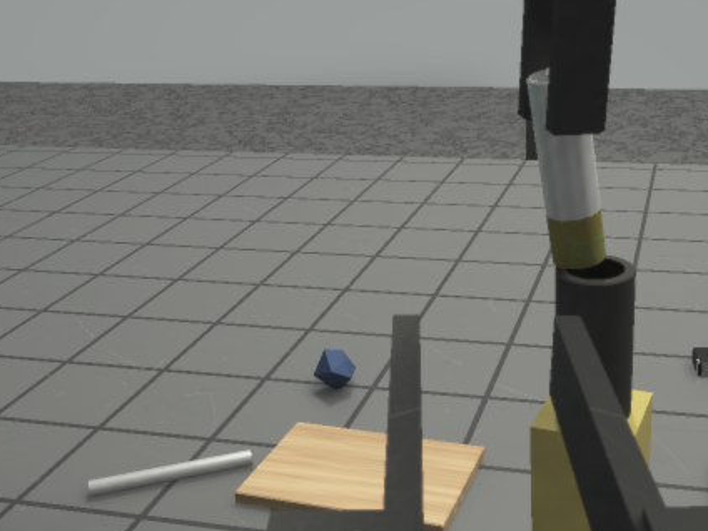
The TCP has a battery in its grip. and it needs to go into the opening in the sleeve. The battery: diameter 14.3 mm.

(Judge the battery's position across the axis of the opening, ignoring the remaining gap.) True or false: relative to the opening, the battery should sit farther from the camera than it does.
False
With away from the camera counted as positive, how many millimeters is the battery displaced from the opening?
4.3 mm
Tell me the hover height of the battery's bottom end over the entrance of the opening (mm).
1.0 mm
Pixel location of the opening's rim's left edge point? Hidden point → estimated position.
(565, 268)
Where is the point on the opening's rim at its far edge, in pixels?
(595, 257)
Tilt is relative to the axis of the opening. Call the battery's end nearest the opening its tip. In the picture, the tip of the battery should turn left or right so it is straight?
left
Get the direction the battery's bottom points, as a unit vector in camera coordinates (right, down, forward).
[0.16, 0.88, 0.44]
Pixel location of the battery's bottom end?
(579, 258)
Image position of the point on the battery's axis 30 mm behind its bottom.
(565, 151)
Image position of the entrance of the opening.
(595, 268)
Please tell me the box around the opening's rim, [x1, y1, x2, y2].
[565, 257, 625, 279]
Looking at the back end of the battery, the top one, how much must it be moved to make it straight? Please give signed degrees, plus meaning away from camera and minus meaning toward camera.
+4°
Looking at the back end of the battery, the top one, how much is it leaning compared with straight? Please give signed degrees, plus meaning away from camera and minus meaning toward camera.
-4°
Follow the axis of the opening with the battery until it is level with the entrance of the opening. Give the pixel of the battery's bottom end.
(579, 262)
